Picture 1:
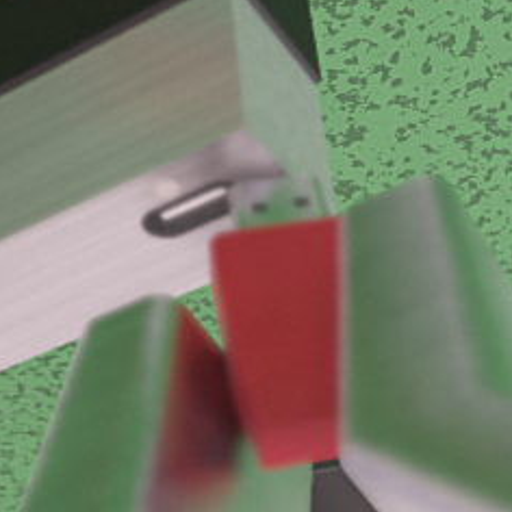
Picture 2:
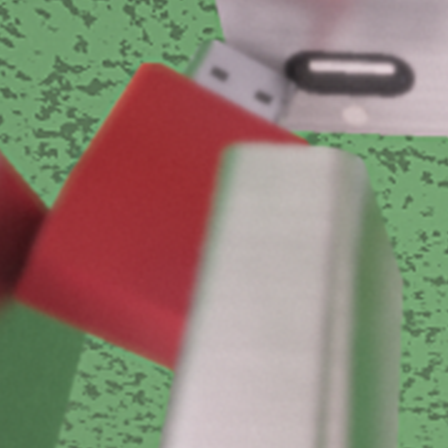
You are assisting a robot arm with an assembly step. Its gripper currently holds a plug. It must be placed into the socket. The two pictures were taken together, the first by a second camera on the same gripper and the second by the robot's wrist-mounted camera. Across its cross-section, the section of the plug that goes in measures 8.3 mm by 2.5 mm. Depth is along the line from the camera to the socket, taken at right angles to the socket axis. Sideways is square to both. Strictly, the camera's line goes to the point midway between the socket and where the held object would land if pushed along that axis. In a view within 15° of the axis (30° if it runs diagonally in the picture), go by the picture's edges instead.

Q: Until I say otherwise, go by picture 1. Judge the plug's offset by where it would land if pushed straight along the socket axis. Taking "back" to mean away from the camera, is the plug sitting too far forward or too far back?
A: too far forward
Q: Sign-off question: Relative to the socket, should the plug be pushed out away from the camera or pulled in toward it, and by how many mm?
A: Out away from the camera, 3.1 mm
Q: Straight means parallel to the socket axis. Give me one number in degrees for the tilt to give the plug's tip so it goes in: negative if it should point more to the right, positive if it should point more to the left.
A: -6°
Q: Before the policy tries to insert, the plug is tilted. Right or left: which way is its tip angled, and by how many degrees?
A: Left, 6 degrees
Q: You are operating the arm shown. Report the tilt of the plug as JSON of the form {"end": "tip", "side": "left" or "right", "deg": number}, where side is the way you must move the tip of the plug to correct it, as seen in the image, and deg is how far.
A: {"end": "tip", "side": "right", "deg": 6}
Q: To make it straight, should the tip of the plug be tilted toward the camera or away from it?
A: The tip should be tilted 3° toward the camera.
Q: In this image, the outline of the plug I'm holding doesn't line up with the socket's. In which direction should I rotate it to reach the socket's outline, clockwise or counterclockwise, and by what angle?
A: Counterclockwise, 32°.
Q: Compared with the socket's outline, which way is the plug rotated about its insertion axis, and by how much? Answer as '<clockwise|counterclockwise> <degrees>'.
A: clockwise 32
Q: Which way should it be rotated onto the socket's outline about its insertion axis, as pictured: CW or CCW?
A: CCW
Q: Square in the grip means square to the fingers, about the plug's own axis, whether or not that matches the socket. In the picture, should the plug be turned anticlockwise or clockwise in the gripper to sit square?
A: anticlockwise
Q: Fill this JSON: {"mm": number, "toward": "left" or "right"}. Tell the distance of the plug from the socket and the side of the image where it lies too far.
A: {"mm": 7.1, "toward": "right"}
